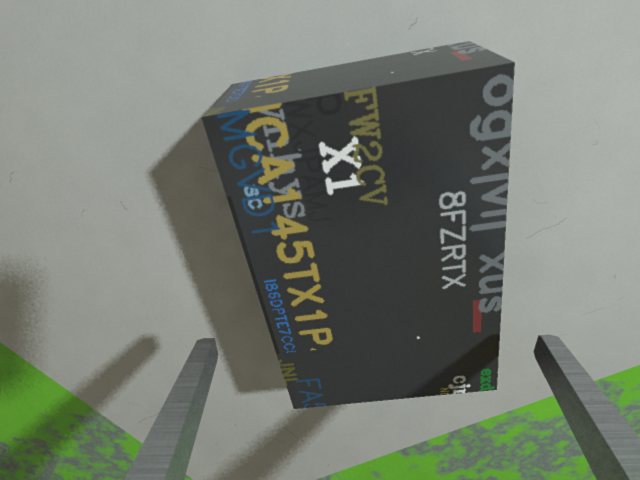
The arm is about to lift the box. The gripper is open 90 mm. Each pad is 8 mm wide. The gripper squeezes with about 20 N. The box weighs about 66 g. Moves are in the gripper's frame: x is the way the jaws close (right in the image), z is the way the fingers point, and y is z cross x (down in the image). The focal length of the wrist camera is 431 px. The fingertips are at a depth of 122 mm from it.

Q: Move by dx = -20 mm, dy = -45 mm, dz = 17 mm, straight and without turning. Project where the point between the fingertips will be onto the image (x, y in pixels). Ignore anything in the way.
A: (298, 175)

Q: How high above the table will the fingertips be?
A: 29 mm

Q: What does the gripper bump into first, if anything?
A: The box

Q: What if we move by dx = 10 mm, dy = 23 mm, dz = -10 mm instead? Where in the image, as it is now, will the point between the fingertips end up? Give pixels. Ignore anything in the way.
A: (408, 427)

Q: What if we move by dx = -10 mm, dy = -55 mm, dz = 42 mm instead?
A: (335, 110)

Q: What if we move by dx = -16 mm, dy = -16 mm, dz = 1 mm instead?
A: (316, 300)

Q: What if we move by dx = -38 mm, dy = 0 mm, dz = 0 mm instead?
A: (240, 345)

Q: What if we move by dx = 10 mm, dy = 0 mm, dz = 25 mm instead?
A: (396, 289)

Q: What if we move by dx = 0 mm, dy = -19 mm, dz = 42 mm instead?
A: (365, 214)
